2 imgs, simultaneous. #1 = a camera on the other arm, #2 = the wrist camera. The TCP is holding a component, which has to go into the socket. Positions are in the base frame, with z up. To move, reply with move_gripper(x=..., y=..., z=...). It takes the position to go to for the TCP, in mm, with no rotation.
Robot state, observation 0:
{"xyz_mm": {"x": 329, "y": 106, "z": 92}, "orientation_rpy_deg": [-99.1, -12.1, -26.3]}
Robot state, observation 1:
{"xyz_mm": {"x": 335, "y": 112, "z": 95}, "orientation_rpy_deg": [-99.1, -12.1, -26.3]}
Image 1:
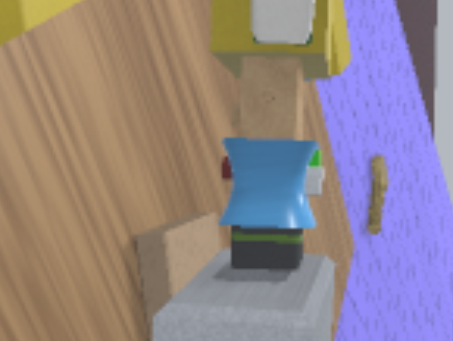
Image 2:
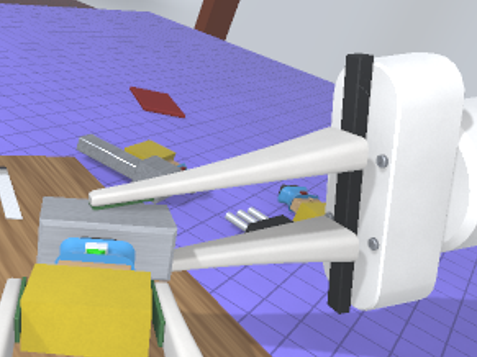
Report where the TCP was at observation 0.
{"x": 329, "y": 106, "z": 92}

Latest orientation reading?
[-99.1, -12.1, -26.3]
